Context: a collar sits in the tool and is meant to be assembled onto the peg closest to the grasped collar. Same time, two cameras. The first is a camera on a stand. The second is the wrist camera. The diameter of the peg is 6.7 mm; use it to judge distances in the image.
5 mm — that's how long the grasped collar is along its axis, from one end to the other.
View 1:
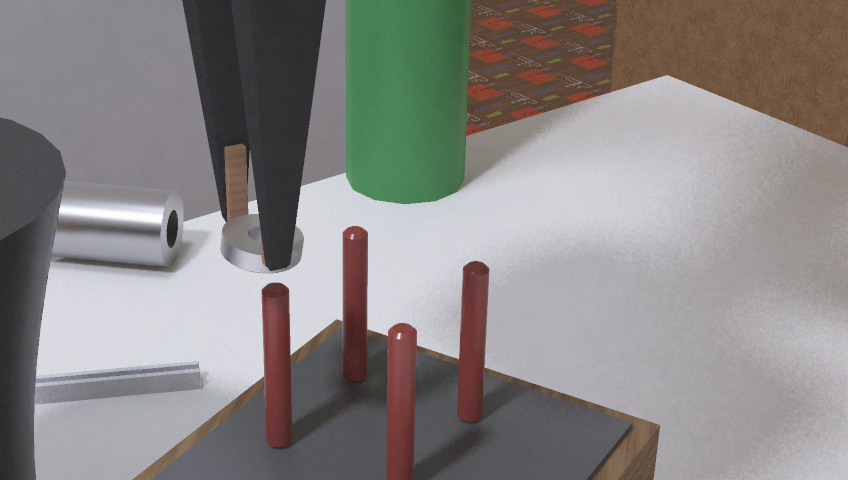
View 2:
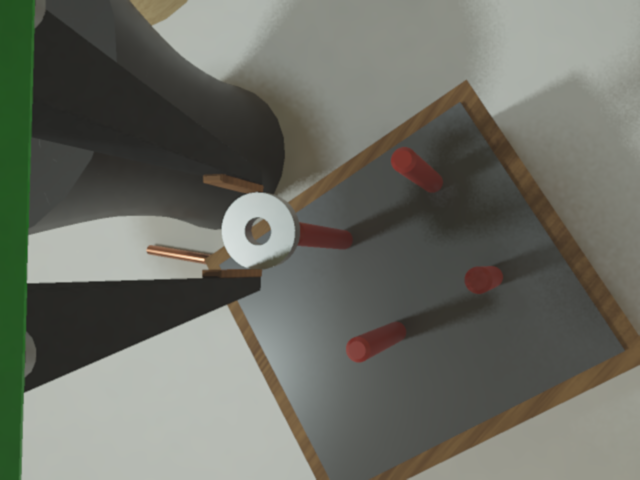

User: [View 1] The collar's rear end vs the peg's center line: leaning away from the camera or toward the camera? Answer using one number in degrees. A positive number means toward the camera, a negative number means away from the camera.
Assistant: 2.9

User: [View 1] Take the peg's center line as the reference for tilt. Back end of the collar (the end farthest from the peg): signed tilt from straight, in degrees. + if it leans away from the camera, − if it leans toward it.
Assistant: -2.9°

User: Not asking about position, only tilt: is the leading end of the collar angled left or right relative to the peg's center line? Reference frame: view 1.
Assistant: Left

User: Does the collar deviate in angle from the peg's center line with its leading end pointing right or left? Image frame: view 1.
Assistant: Left

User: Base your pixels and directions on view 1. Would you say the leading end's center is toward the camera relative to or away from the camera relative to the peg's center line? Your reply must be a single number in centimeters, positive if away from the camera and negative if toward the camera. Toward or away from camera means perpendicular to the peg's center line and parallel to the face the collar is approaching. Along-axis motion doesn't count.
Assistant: -0.11

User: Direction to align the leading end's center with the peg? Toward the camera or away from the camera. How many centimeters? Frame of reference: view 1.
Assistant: Away, 0.11 cm

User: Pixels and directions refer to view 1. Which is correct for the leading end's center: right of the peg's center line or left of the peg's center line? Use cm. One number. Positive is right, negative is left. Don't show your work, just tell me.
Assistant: -0.31

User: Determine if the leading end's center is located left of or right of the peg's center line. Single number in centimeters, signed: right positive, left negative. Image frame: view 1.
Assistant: -0.31
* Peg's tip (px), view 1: (275, 287)
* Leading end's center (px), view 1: (260, 252)
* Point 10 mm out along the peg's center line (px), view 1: (274, 250)
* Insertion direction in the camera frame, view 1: [-0.02, 0.89, 0.46]
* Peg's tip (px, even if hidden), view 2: (292, 233)
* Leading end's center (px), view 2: (264, 230)
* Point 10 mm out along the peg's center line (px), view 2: (276, 231)
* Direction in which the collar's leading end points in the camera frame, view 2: [0.24, -0.06, 0.97]
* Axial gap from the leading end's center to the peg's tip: 1.00 cm
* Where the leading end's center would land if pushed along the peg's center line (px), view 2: (280, 232)
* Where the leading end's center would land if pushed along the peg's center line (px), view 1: (262, 289)

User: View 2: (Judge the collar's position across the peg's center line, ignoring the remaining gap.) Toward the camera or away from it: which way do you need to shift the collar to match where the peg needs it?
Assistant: Toward

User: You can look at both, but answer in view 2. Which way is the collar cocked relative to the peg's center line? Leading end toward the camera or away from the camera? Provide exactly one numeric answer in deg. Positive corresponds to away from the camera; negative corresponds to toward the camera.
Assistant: 6.6
